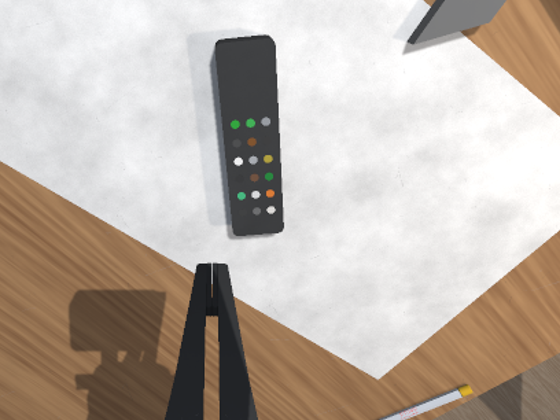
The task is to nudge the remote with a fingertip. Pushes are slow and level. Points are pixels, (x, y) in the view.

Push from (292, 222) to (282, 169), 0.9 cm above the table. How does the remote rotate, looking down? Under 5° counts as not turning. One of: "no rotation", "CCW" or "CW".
no rotation
